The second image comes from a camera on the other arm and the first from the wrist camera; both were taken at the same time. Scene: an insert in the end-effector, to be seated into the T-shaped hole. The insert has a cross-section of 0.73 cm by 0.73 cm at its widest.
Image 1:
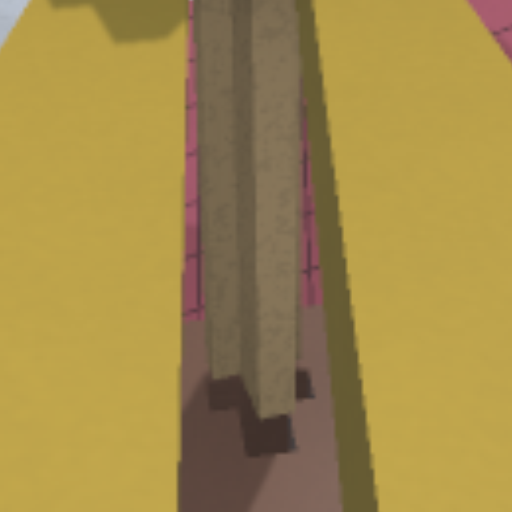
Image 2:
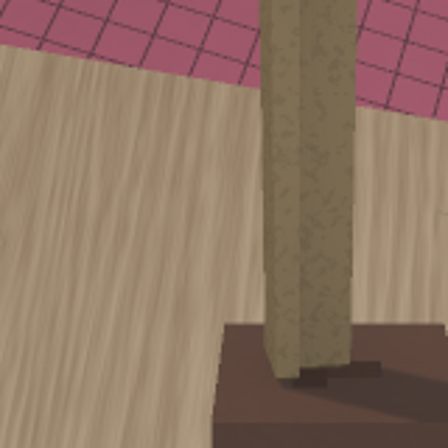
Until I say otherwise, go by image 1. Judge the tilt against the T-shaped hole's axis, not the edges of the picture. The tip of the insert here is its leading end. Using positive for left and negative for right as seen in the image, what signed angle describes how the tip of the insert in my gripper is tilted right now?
2°
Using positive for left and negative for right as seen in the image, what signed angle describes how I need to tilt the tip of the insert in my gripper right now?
-2°
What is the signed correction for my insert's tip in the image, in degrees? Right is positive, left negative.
2°
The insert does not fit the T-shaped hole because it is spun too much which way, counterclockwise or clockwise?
counterclockwise
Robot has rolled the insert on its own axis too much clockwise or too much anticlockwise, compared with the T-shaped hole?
anticlockwise
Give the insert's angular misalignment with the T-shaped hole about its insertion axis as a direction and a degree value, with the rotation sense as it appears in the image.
anticlockwise 9 deg
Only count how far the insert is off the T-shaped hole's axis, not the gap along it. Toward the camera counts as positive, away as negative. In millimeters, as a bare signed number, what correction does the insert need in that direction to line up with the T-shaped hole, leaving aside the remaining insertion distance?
2.6
